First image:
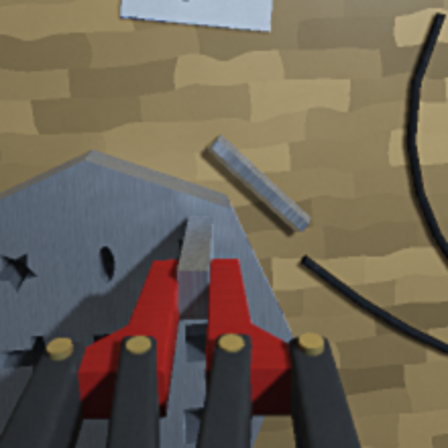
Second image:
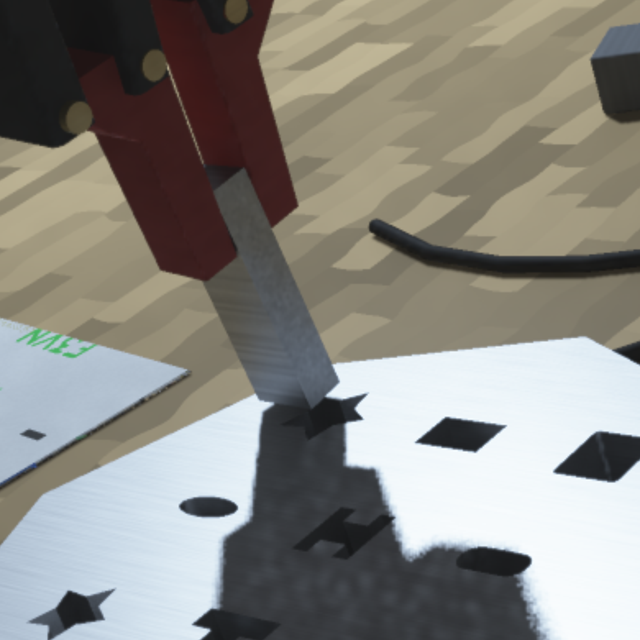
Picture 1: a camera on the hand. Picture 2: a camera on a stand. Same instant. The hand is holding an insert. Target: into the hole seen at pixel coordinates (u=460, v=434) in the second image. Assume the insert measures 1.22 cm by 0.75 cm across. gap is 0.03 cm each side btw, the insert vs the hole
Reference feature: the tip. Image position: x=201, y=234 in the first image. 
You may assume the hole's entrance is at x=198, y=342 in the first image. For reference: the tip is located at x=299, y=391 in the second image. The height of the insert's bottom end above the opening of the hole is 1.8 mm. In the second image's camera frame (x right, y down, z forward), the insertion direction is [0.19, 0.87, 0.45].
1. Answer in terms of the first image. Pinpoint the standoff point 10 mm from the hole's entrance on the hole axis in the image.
x=200, y=360
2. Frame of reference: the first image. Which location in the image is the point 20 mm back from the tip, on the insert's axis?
x=198, y=259
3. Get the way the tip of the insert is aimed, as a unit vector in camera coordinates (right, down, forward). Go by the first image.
[0.01, -0.10, 1.00]
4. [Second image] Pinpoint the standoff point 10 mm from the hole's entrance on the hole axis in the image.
x=443, y=379
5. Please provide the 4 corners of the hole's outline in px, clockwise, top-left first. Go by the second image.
x=413, y=443, x=445, y=416, x=507, y=425, x=476, y=452
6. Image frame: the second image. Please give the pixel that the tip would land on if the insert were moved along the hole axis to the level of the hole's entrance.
x=302, y=400
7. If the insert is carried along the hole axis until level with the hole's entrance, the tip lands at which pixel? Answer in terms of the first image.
x=201, y=232
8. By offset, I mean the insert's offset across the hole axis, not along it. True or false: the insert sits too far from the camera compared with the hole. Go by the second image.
True
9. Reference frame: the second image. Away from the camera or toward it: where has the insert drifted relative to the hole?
Away from it
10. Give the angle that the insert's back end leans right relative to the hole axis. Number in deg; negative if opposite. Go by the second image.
-5
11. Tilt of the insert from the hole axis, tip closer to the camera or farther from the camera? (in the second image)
farther
